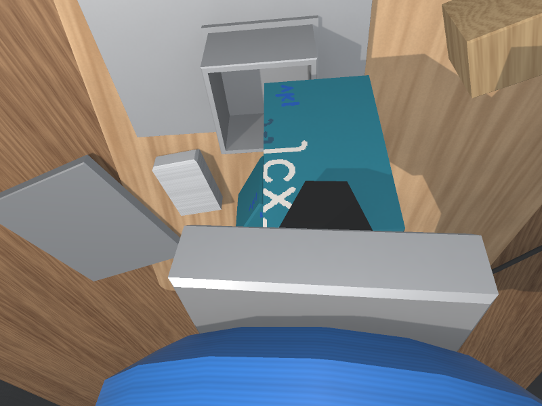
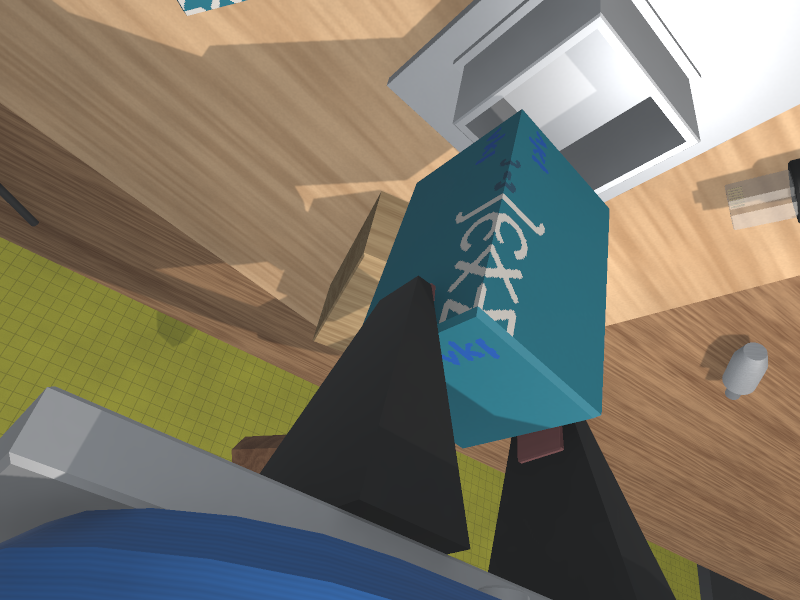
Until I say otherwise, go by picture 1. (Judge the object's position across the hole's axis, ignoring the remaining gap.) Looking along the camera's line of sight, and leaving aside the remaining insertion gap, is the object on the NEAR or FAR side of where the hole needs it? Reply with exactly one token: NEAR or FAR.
NEAR

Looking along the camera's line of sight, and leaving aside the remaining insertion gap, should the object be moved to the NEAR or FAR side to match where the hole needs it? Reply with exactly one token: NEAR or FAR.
FAR

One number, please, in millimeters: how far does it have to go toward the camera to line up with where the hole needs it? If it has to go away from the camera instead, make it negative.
-1 mm

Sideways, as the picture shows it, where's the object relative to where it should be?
Too far right

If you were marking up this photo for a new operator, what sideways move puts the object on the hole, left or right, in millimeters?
Left, 17 mm

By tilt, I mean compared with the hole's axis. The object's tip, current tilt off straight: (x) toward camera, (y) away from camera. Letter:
x

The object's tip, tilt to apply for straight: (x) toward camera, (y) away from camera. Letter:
y

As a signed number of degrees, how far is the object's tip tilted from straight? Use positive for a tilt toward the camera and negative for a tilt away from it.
+6°
